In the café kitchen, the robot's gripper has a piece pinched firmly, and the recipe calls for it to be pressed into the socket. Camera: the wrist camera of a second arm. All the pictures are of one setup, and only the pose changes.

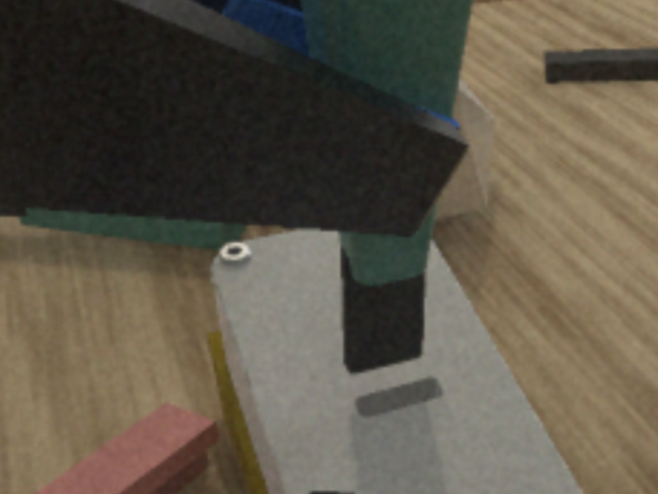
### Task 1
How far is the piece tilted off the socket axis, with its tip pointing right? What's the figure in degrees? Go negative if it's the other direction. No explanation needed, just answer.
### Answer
-2

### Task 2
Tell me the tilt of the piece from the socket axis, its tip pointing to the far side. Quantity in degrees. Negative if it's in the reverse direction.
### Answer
-2

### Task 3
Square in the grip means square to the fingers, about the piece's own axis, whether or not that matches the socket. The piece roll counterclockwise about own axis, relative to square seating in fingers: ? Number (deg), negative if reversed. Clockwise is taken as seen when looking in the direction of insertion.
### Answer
0

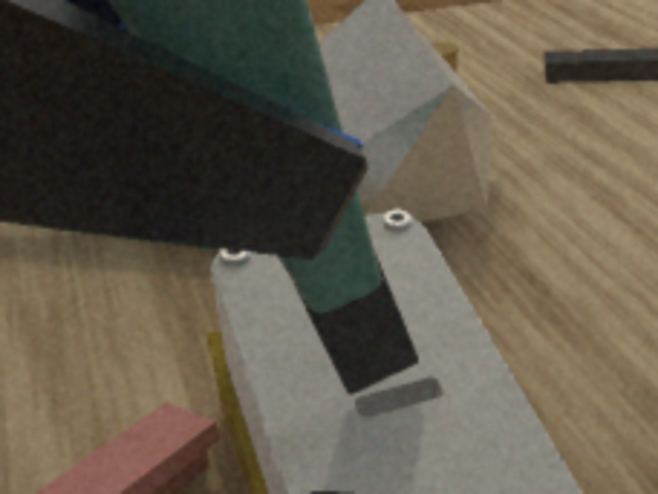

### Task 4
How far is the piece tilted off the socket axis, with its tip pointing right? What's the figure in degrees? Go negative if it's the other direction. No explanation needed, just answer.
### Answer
16

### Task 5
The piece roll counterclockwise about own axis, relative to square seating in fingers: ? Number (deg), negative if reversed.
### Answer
-1

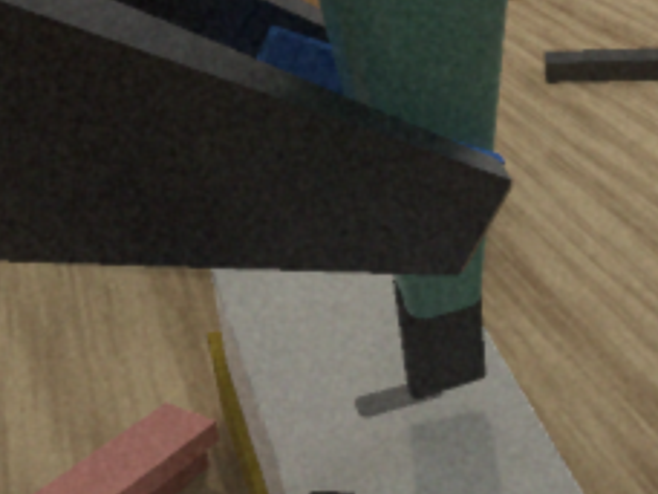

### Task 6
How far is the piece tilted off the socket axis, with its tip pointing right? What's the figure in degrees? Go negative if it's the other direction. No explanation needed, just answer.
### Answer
4

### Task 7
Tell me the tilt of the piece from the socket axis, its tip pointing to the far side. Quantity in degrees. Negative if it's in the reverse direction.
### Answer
1

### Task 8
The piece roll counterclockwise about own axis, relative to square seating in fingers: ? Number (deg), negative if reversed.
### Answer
0

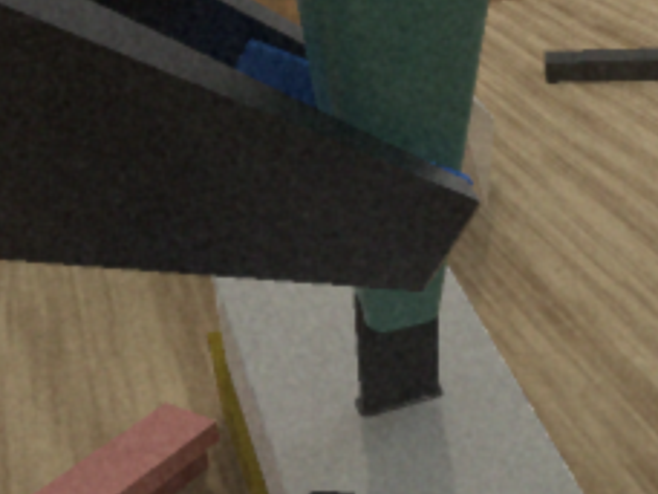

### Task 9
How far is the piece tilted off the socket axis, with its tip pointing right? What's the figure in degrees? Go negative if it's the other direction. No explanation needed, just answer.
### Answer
0

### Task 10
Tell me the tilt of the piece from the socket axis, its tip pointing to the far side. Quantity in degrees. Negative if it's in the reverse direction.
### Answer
0

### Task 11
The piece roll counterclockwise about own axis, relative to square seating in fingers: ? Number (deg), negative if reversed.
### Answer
0

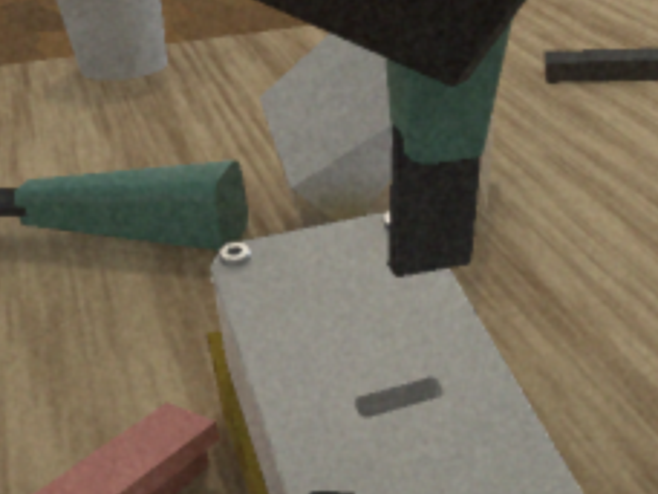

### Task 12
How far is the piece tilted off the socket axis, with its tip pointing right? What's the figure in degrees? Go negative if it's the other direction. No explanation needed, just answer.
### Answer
-3

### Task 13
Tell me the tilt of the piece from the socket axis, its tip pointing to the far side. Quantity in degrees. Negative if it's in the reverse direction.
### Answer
-7

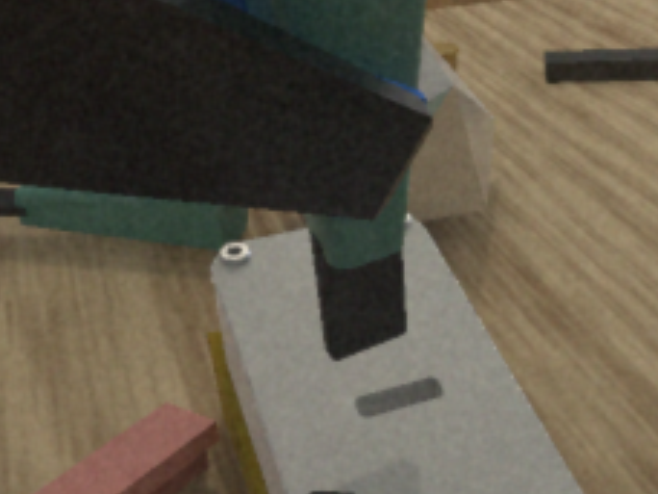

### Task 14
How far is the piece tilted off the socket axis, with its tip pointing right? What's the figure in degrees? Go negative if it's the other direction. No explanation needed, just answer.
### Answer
2

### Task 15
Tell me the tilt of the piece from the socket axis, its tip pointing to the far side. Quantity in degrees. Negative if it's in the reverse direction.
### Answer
1

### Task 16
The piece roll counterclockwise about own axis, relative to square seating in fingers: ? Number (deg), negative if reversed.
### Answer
9

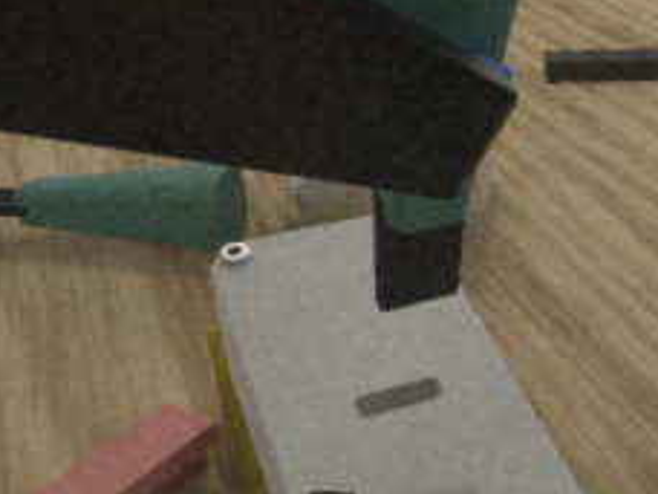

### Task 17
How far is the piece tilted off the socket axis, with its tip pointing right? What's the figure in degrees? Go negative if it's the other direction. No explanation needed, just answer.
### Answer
-1

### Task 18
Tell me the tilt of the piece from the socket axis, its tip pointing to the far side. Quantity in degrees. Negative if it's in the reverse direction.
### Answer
9

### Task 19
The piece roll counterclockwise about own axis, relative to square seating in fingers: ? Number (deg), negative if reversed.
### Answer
5

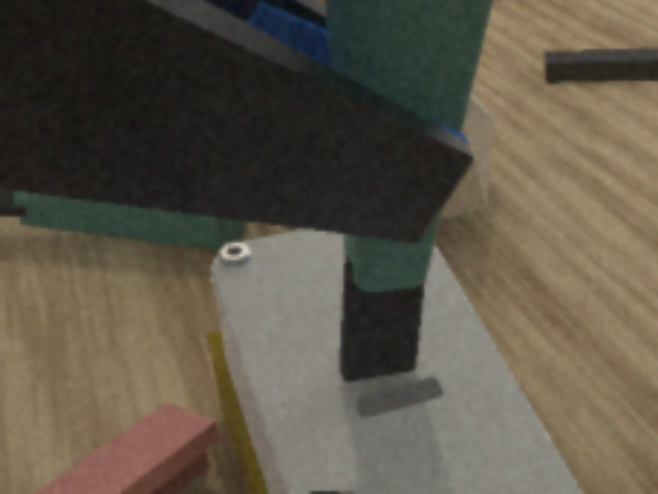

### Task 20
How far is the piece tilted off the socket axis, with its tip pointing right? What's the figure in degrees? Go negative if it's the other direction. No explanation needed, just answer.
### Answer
-5

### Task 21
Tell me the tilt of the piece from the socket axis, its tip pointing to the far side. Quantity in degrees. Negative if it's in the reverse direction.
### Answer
-6

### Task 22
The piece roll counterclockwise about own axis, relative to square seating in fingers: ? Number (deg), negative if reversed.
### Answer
0
